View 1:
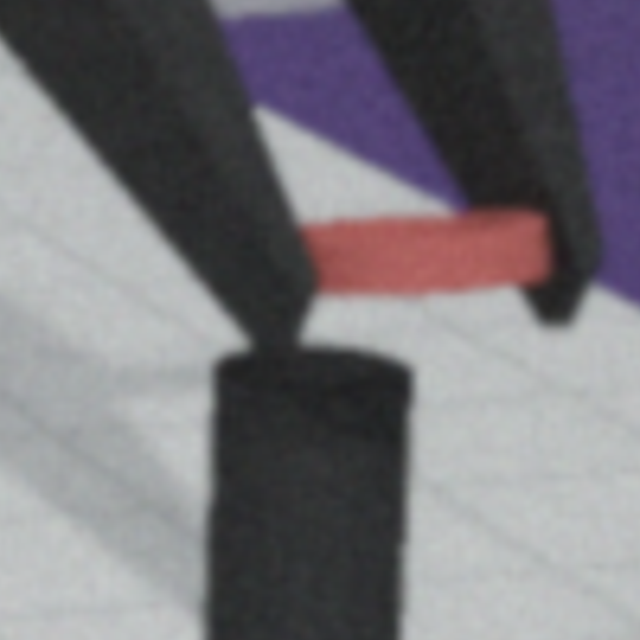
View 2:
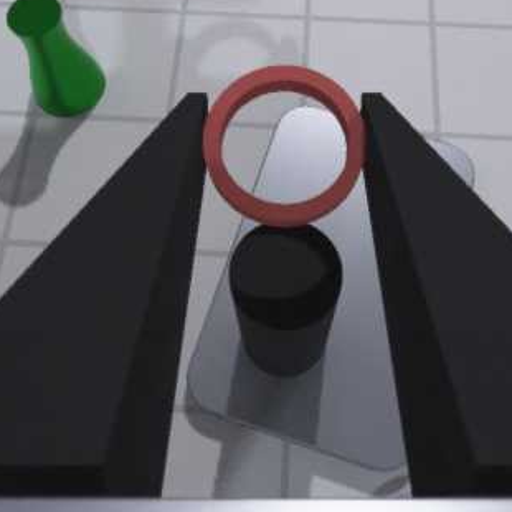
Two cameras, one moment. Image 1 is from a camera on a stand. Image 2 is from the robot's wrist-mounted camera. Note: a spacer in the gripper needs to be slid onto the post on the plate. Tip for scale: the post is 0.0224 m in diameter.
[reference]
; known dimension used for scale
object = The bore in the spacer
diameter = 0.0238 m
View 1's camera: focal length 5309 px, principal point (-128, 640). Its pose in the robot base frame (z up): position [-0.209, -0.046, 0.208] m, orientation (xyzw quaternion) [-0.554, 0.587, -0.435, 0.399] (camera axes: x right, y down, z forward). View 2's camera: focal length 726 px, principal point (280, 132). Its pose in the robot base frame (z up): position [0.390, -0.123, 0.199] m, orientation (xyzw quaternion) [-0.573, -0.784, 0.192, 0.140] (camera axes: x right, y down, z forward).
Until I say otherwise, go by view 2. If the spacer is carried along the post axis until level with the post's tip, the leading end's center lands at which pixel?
(283, 179)
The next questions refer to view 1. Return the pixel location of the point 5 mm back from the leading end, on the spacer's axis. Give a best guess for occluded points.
(402, 235)
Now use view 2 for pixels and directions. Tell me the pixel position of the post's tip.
(285, 272)
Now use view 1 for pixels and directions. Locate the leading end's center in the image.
(404, 282)
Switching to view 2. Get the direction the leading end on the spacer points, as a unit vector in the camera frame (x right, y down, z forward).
[-0.01, 0.31, 0.95]
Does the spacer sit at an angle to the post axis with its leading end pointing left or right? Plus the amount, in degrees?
left, 1°
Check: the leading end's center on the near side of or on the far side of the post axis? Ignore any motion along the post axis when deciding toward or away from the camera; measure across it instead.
far side
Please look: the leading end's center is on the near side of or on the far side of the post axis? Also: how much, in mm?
far side, 19.9 mm
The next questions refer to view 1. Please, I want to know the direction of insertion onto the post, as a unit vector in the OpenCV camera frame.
[-0.01, 0.95, 0.30]
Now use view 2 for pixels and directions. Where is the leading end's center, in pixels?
(284, 149)
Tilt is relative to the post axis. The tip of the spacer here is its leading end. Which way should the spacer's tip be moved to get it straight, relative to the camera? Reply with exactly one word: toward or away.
toward
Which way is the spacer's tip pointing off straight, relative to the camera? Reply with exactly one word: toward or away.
away
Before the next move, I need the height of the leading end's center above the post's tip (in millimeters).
14.2 mm
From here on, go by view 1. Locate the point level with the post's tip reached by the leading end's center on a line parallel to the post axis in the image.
(398, 412)
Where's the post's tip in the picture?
(313, 368)
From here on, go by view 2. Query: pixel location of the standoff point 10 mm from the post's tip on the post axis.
(286, 257)
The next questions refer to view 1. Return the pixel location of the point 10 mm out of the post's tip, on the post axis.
(316, 279)
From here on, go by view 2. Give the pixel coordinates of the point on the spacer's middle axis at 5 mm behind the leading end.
(284, 141)
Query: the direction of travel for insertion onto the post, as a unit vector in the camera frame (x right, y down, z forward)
[0.00, 0.46, 0.89]
